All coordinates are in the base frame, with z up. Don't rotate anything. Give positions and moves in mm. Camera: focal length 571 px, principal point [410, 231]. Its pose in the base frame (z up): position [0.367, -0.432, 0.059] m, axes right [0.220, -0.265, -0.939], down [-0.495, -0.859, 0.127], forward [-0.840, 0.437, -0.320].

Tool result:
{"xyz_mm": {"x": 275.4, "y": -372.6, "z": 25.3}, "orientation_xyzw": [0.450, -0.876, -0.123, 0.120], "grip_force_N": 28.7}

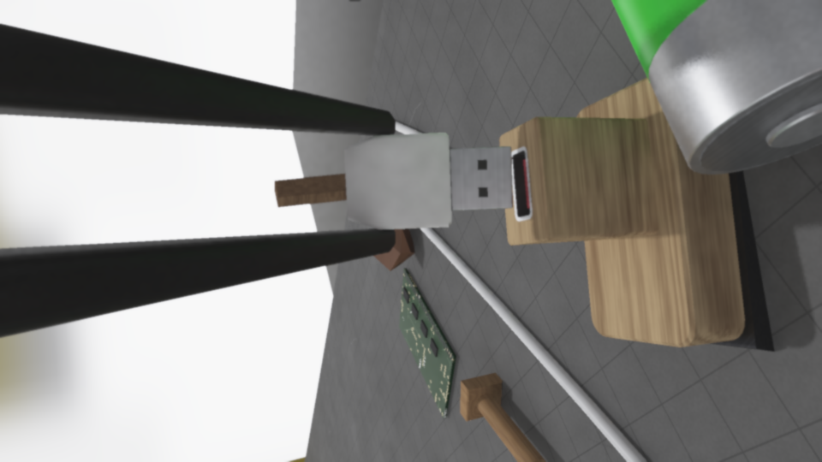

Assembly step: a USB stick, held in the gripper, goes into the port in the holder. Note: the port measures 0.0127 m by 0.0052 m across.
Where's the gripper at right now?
{"x": 275.4, "y": -372.6, "z": 25.3}
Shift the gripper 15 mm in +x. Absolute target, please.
{"x": 290.4, "y": -372.6, "z": 25.3}
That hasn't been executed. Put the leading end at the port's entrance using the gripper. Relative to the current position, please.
{"x": -0.7, "y": -1.5, "z": -2.0}
